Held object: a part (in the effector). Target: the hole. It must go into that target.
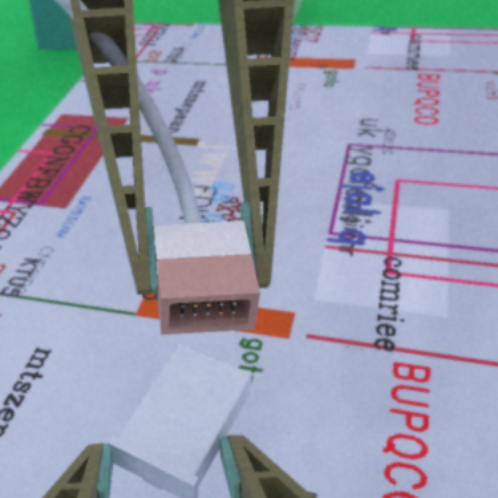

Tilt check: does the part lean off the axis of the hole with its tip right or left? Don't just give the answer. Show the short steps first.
Tip at x=214, y=368
20 mm back along its center line: x=172, y=438
If it were straight, that would be at x=226, y=446
The difference has a component of 52.9 px left
At about 4.82 px/mm, that's 52.9 / 4.82 = 11.0 mm
Its rear end leans asin(11.0 / 20) = 33° that way, so its tip points right
So: right
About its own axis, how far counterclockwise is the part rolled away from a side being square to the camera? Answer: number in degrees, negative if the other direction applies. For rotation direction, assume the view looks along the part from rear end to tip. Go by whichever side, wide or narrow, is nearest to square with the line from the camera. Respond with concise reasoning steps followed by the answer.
Across its tip, its midline runs from x=179, y=352 to x=251, y=384
Square to the camera, that would run from x=180, y=347 to x=249, y=389
So it's rolled about 16° counterclockwise
So: 16
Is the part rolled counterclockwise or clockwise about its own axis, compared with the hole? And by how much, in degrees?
counterclockwise, 2°
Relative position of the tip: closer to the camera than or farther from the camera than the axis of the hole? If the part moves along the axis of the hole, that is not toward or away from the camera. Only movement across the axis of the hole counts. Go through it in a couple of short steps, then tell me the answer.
Tip at x=214, y=368, hole at x=209, y=314
Gap along the axis ≈ 11.6 mm
Pushed straight in, it lands at x=208, y=328
Its miss has a component of 13.9 px farther from the camera
Scale that way ≈ 2.75 px/mm
Offset = 13.9 / 2.75 = 5.1 mm
So: farther
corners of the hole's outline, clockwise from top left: x=169, y=303, x=251, y=298, x=247, y=324, x=168, y=329
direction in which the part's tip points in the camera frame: [0.51, -0.69, 0.52]
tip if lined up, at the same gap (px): x=215, y=354
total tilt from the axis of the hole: 33°
